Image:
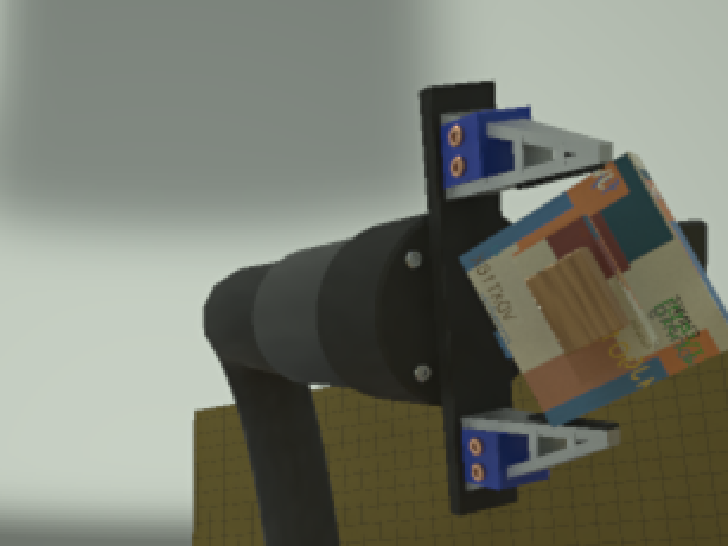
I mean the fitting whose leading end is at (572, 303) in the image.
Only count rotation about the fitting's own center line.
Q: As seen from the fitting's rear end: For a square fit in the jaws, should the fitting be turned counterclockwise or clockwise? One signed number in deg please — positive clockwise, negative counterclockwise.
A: -24.4
